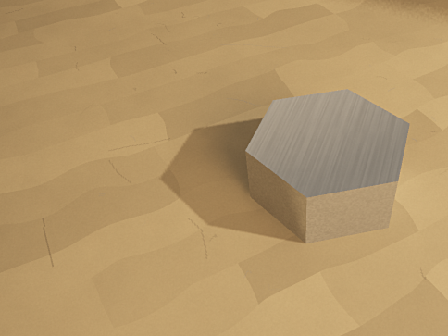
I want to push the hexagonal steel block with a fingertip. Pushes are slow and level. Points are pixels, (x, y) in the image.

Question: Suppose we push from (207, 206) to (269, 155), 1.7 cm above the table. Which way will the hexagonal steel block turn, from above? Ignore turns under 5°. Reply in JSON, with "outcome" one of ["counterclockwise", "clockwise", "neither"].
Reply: {"outcome": "clockwise"}
